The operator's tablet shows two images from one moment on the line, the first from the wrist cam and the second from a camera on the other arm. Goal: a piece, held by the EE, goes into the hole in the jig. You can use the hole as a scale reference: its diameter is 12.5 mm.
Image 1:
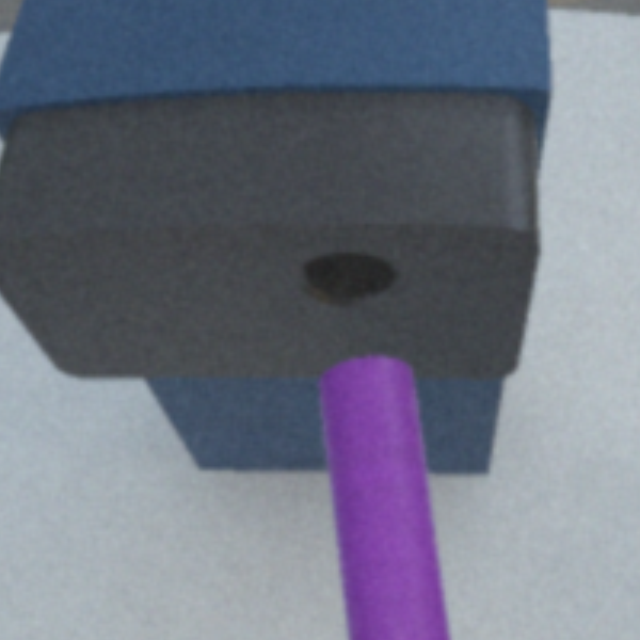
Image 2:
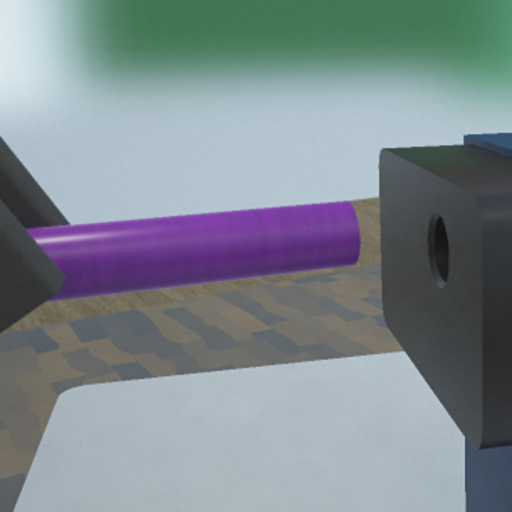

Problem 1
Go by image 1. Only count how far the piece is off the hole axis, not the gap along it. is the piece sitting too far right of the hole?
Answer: yes

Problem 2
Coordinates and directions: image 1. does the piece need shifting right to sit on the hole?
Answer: no

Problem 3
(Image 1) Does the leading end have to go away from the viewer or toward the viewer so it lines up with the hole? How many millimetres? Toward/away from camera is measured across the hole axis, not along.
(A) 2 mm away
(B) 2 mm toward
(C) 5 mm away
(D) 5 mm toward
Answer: C

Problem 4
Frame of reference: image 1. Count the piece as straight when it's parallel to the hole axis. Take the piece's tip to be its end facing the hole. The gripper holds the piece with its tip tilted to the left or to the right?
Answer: The tip is tilted to the left.

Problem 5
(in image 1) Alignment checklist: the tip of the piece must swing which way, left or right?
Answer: right
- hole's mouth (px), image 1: [349, 281]
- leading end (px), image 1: [365, 379]
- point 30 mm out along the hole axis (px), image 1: [336, 487]
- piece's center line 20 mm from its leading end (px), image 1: [385, 531]
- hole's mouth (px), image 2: [438, 249]
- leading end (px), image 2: [349, 233]
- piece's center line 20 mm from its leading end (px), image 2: [237, 244]
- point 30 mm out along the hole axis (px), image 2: [278, 262]
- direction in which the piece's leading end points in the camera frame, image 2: [0.92, -0.09, 0.37]
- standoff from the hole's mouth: 17 mm
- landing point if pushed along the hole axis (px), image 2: [442, 226]
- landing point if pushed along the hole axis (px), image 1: [372, 261]

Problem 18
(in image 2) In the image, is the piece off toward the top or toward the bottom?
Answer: Top

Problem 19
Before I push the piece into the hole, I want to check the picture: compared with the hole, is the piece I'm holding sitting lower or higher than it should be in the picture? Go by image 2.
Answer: higher
